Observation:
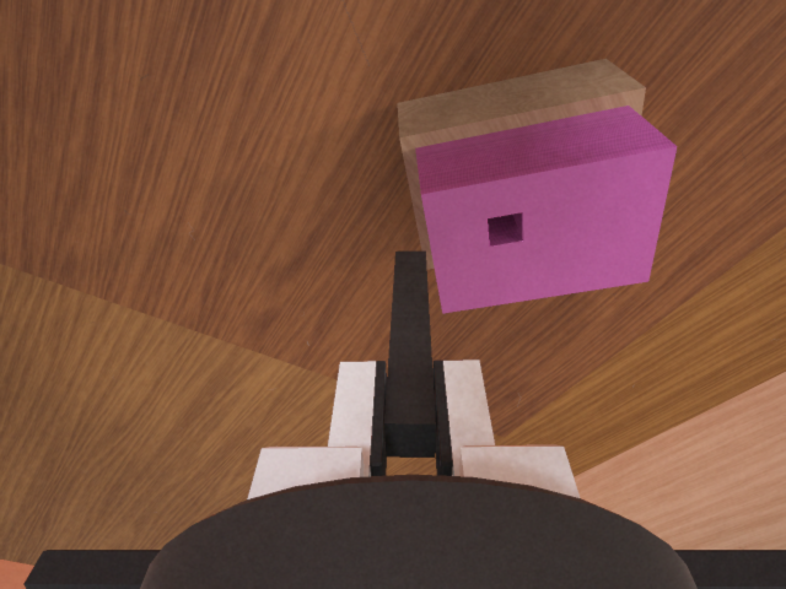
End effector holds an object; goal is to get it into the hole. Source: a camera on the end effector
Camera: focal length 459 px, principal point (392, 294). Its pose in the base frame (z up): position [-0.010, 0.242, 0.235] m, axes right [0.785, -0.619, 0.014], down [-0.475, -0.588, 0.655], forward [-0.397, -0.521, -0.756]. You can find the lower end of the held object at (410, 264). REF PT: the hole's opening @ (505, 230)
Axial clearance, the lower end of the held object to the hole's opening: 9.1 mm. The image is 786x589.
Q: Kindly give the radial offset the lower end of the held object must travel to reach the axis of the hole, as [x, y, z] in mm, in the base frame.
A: [33.2, -15.1, 0.0]
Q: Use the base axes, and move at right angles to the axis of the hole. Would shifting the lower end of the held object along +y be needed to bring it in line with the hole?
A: No
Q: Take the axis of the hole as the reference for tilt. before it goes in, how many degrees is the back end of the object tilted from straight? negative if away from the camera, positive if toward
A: +9°
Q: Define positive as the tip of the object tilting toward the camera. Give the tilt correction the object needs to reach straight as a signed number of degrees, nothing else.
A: 9
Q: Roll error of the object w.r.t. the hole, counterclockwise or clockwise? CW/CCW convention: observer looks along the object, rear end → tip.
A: Clockwise
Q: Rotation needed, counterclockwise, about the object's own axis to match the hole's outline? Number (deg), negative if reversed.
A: 9
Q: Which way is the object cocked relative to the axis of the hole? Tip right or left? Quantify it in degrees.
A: 1° right
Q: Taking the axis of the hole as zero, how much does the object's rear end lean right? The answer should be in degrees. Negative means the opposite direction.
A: -1
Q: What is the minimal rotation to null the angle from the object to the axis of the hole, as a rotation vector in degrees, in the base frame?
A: [8, -3, 0]
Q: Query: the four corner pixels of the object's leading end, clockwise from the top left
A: (395, 251), (425, 250), (425, 277), (396, 277)
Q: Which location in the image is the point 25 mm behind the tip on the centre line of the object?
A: (410, 301)
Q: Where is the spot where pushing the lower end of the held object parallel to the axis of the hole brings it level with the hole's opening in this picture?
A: (409, 250)
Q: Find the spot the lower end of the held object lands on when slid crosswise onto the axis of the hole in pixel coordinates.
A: (510, 244)
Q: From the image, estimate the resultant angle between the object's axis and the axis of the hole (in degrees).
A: 9
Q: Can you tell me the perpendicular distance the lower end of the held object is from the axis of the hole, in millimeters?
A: 36
